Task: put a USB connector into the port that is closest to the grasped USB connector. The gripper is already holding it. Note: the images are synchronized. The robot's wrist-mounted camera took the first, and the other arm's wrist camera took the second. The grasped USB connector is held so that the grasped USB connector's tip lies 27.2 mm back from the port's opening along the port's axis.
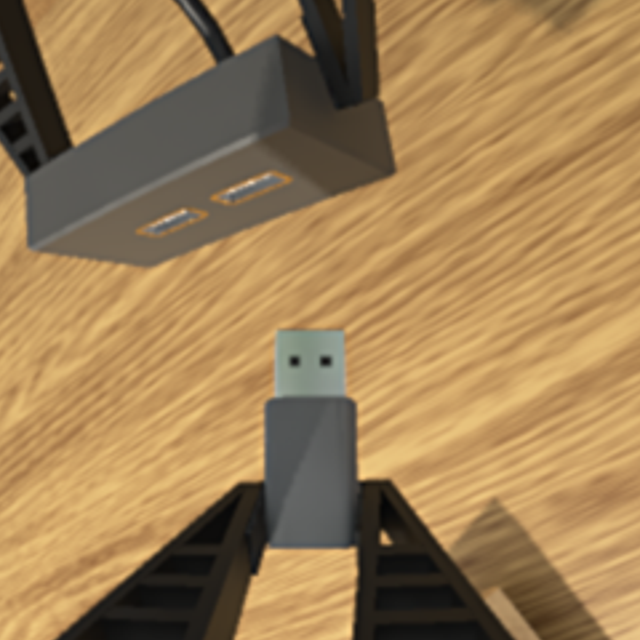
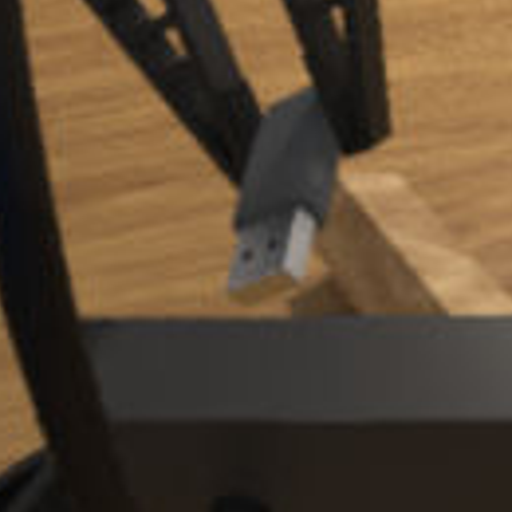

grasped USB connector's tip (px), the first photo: (310, 332)
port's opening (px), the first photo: (250, 188)
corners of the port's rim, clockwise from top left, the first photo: (214, 197), (270, 173), (287, 180), (232, 202)
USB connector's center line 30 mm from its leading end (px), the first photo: (312, 506)
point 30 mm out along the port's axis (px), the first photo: (275, 353)
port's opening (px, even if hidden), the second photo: (259, 407)
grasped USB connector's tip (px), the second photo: (262, 289)
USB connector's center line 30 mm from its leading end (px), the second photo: (298, 140)
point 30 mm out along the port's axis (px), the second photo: (289, 248)
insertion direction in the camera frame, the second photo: [0.02, 0.67, -0.74]
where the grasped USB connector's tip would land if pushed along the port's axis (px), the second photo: (233, 435)
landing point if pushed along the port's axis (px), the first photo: (287, 186)
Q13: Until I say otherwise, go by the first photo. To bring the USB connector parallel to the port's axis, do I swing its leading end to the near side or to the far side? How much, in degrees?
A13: near side, 6 deg
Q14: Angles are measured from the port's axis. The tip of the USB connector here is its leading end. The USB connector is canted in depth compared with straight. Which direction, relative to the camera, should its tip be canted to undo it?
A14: Toward the camera
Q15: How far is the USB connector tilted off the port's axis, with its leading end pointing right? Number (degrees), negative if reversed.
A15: 9
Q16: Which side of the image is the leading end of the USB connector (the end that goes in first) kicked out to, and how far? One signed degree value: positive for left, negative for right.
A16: -9°
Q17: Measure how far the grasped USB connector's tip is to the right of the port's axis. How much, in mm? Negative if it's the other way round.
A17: 6.6
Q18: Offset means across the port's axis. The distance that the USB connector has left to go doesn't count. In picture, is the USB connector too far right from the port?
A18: Yes
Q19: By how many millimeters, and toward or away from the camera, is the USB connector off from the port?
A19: 2.1 mm away from the camera.
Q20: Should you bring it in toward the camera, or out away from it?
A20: In toward the camera
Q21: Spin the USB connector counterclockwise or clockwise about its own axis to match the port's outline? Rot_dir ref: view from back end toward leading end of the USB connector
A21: counterclockwise
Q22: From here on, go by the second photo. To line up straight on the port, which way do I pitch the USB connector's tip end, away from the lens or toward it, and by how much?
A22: Toward the lens, 11°
